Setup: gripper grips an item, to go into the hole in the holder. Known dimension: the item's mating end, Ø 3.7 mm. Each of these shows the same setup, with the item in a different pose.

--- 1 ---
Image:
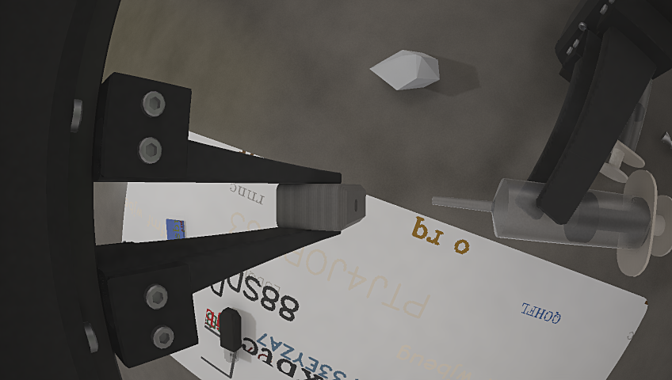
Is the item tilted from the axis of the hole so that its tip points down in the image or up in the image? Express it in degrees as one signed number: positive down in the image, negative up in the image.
-5.6

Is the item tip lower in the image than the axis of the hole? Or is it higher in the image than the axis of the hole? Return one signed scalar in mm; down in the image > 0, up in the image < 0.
-2.3

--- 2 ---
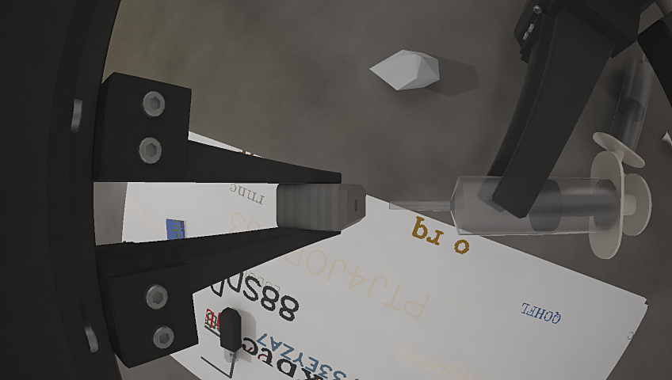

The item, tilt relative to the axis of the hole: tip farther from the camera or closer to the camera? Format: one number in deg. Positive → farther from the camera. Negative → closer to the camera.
-2.7

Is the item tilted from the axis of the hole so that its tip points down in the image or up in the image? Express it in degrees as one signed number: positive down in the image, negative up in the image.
0.4

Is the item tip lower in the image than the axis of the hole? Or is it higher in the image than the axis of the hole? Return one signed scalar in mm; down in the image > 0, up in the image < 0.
-0.3

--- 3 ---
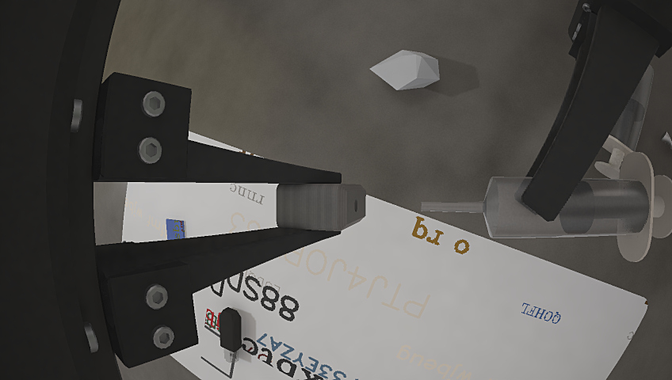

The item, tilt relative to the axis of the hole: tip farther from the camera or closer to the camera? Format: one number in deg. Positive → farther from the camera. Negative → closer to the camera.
0.0

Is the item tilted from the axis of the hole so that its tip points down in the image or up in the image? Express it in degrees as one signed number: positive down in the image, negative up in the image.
0.0

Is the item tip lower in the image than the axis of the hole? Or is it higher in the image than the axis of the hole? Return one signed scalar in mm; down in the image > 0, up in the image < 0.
-0.1

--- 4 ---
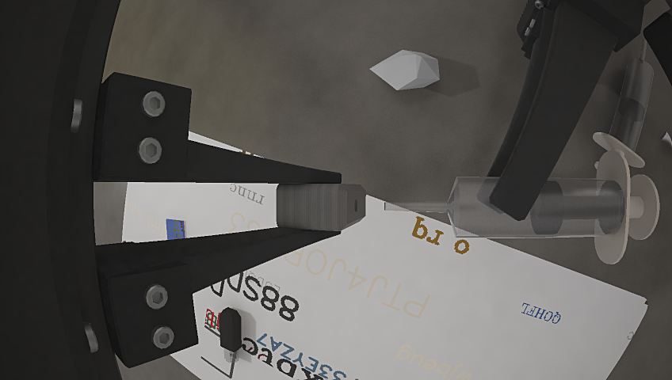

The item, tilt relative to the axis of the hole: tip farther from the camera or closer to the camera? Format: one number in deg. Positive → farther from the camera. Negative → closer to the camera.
0.0

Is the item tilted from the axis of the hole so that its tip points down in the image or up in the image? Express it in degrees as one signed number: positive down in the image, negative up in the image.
0.0

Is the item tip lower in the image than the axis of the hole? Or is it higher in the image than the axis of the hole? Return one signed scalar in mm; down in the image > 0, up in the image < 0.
0.0

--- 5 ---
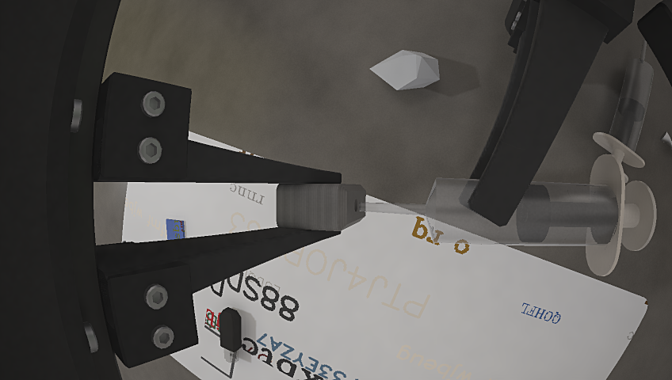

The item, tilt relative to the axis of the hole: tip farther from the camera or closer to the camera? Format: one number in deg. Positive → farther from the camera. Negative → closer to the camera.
0.3

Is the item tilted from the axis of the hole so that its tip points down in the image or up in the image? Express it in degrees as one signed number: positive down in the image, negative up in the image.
-1.5

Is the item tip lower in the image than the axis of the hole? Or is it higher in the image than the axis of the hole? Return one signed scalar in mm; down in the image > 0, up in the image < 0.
0.4

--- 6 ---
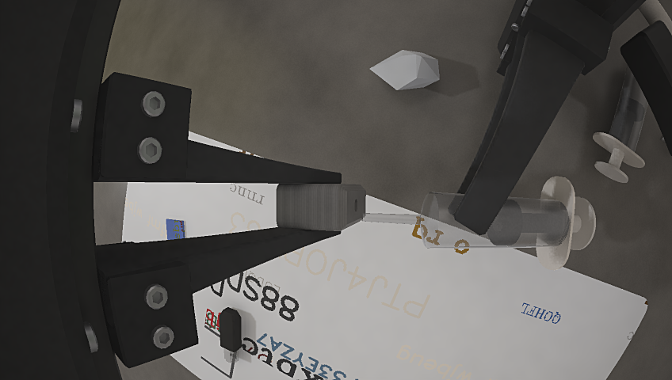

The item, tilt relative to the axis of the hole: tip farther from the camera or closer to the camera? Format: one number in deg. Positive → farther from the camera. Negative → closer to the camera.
-19.0

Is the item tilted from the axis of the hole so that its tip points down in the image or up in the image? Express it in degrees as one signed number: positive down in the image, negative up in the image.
-1.5

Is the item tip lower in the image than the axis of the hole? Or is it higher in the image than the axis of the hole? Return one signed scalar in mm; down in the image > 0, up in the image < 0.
4.0

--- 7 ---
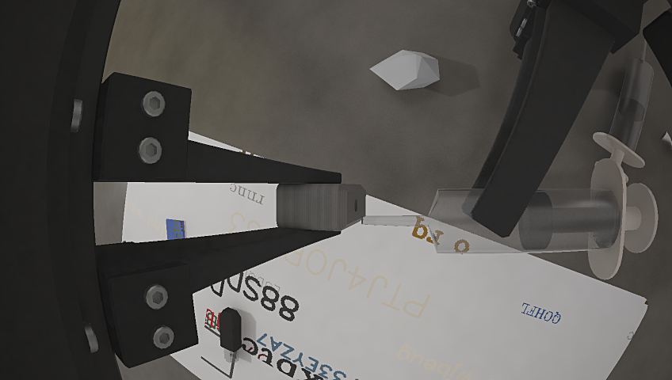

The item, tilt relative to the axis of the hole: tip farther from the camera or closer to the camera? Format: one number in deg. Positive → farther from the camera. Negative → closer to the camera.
0.1

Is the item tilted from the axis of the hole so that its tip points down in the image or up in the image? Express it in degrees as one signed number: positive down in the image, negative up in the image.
0.5

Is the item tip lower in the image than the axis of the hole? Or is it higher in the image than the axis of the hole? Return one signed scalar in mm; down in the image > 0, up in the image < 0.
4.9

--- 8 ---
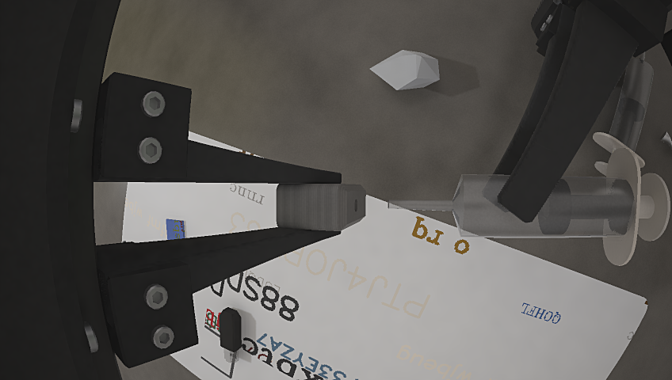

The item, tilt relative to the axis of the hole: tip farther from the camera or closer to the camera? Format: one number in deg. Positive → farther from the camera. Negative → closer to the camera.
2.1

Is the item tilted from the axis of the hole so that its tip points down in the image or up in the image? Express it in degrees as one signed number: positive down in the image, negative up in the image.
-0.4

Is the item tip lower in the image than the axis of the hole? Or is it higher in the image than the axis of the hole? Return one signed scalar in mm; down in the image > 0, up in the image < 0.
-0.7
